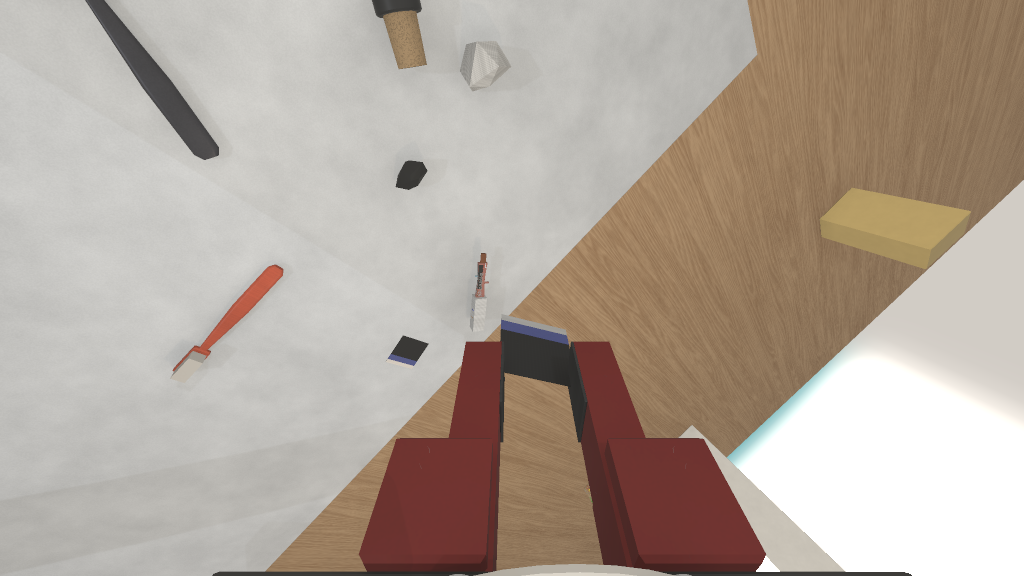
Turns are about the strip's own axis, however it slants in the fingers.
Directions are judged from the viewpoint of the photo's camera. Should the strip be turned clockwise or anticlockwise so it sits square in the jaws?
anticlockwise
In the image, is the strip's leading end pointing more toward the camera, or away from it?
away
